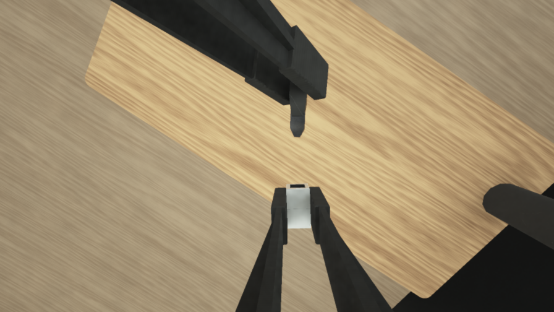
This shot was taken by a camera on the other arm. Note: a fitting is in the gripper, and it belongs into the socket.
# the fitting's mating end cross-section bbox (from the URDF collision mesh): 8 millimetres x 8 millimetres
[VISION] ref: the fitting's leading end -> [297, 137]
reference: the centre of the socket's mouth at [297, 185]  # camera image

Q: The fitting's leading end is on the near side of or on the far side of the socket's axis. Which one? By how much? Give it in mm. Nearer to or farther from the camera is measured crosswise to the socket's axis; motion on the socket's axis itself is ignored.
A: Hard to tell from this view: somewhere between 15.0 mm to the near side and 3.0 mm to the near side. A closer look or another angle would help.

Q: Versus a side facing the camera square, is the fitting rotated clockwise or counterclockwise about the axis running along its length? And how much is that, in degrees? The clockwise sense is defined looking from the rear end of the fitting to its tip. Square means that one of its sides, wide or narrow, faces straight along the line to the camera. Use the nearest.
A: Hard to tell from this view: probably between 17.0 degrees clockwise and 16.0 degrees counterclockwise. I'd look again from closer, or from another side.

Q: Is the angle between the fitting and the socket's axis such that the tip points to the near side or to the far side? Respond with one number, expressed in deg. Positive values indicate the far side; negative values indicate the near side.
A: -4.1

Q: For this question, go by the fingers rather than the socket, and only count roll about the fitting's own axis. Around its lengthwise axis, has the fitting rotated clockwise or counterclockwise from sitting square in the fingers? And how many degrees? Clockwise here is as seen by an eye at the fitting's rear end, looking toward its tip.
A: Hard to tell from this view: probably between 2.0 degrees counterclockwise and 35.0 degrees counterclockwise. A closer look or another angle would help.

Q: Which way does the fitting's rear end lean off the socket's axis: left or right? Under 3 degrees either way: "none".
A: Right

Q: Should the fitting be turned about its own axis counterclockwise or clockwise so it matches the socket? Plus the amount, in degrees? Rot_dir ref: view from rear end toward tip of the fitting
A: Hard to tell from this view: probably between 14.0 degrees clockwise and 20.0 degrees counterclockwise. A closer look or another angle would help.
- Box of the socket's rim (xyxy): [290, 184, 304, 187]
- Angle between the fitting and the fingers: 80.1 degrees
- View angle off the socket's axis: 76.4 degrees
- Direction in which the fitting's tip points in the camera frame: [-0.04, 1.00, 0.02]
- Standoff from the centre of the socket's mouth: 30.0 mm
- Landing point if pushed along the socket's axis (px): [298, 188]
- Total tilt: 6.1 degrees
